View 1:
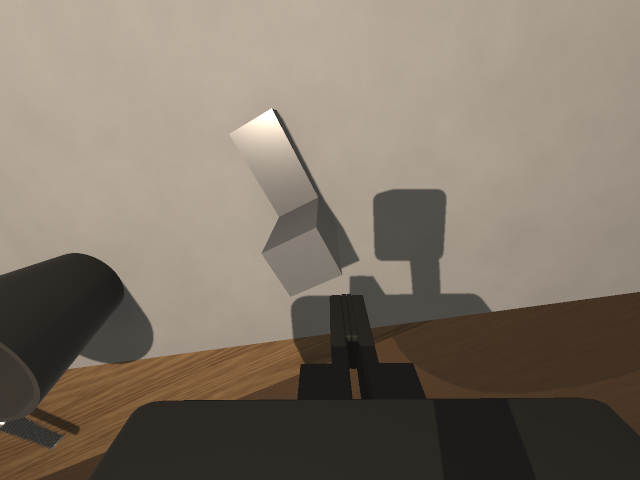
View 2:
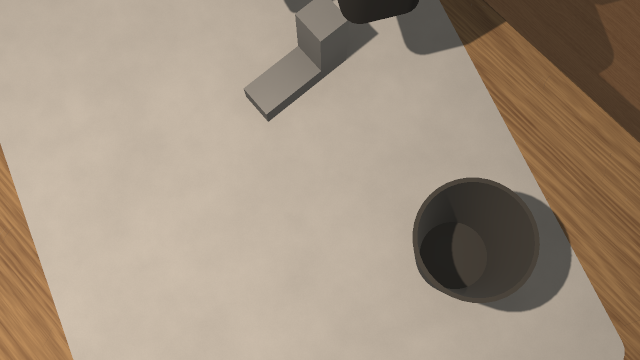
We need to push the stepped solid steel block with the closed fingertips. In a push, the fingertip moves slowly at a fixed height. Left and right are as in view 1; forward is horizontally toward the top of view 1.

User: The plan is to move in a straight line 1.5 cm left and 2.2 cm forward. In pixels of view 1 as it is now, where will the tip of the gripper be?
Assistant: [315, 270]

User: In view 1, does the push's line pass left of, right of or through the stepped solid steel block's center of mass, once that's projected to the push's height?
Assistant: Through it

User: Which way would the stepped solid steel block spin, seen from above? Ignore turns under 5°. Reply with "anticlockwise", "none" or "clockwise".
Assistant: none

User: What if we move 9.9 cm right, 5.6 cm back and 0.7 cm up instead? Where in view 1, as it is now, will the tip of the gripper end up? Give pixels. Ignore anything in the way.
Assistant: [517, 396]

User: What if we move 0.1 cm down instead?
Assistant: [345, 306]
